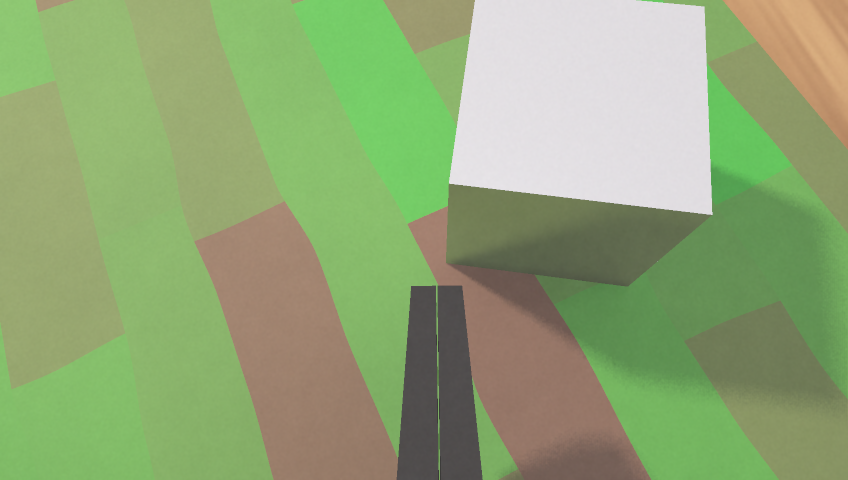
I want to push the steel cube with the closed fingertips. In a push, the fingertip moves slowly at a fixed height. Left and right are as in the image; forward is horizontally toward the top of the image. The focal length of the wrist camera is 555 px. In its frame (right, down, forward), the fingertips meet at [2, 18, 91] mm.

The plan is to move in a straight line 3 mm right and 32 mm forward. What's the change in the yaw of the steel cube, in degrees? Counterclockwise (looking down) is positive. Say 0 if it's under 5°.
-26

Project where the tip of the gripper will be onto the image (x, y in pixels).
[453, 174]

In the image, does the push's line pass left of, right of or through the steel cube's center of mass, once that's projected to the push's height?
Left of it
